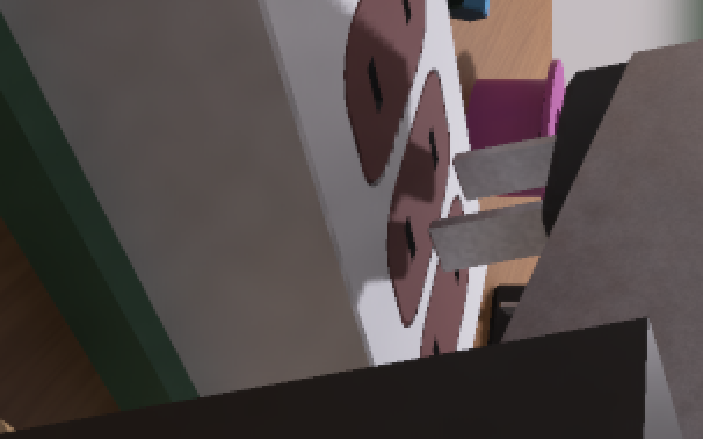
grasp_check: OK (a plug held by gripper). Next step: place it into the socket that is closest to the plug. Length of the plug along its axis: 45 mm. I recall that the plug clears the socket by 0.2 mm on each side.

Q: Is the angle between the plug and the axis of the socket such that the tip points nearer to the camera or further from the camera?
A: Further

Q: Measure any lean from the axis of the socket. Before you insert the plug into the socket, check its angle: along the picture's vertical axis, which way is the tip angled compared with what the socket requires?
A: Down

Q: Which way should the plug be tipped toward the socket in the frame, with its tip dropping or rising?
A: rising

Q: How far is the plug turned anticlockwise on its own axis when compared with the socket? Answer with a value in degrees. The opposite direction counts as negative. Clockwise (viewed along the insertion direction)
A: -16

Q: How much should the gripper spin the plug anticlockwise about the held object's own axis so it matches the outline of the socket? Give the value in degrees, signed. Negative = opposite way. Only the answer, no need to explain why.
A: 16

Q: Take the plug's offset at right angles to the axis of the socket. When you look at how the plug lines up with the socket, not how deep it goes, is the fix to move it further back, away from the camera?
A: No
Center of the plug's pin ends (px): x=447, y=210
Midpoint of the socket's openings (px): x=422, y=191
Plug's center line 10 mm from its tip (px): x=526, y=196
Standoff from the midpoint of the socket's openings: 2.5 mm
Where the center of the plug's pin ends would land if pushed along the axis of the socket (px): x=427, y=210
